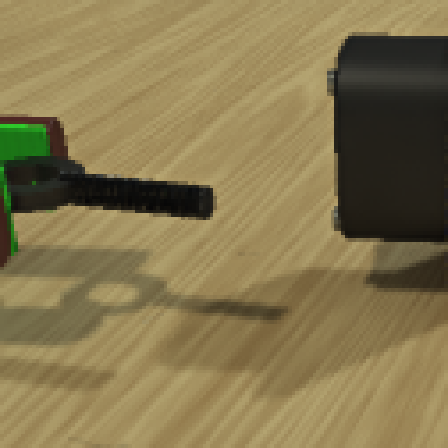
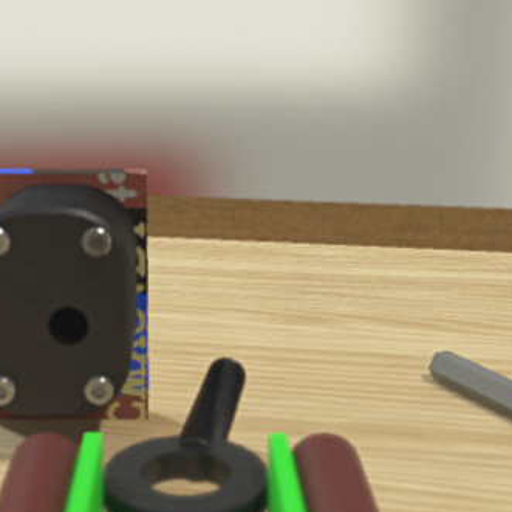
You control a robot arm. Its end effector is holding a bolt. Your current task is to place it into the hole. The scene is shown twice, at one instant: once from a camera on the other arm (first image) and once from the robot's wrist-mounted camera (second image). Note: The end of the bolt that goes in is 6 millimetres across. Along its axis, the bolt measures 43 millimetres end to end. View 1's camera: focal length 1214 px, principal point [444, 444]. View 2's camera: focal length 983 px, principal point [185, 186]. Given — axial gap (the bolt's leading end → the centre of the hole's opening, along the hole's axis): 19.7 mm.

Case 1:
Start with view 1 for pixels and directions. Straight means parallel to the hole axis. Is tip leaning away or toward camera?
toward
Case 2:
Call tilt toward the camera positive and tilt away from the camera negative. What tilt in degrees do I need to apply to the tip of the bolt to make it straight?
-10°
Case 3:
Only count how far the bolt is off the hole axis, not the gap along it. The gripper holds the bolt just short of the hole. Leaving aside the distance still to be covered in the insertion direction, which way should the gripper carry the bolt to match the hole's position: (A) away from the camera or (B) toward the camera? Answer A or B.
A
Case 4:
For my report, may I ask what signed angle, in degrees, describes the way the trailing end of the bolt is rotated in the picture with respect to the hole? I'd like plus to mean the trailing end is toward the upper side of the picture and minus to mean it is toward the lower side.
+4°
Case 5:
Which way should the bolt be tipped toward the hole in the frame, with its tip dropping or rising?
rising
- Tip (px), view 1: [208, 203]
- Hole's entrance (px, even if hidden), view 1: [343, 153]
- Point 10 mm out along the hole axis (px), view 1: [290, 151]
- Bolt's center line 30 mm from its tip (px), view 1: [51, 186]
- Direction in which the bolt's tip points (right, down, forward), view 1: [0.97, 0.14, -0.21]
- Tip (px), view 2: [226, 375]
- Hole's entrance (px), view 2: [68, 326]
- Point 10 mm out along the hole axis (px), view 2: [60, 347]
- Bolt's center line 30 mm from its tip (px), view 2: [191, 470]
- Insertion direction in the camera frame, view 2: [0.00, -0.20, 0.98]
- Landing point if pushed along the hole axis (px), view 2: [222, 330]
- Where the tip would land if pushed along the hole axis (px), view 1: [322, 207]
